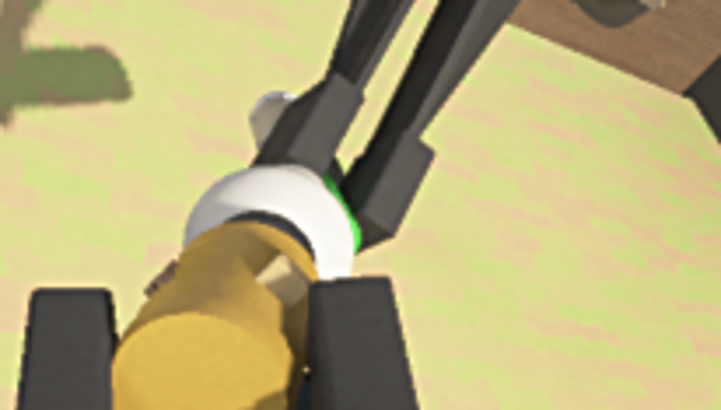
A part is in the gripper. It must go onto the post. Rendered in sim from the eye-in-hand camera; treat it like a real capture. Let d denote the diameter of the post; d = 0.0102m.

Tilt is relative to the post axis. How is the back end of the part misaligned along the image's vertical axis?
Tilted down
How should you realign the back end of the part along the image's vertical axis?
Tilt it up
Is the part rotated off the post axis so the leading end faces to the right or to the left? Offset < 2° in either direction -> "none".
Right
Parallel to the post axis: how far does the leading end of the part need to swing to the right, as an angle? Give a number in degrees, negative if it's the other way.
-11
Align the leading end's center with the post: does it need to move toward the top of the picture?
No
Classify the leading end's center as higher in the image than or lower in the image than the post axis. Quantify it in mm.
Higher, 9.6 mm
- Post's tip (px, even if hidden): (333, 241)
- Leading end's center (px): (288, 204)
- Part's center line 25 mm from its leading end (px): (268, 246)
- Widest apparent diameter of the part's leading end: 84 px
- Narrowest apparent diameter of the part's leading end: 79 px
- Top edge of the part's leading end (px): (288, 164)
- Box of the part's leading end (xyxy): [246, 164, 330, 244]
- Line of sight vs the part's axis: 16°
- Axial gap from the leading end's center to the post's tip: 10.2 mm
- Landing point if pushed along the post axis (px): (283, 192)
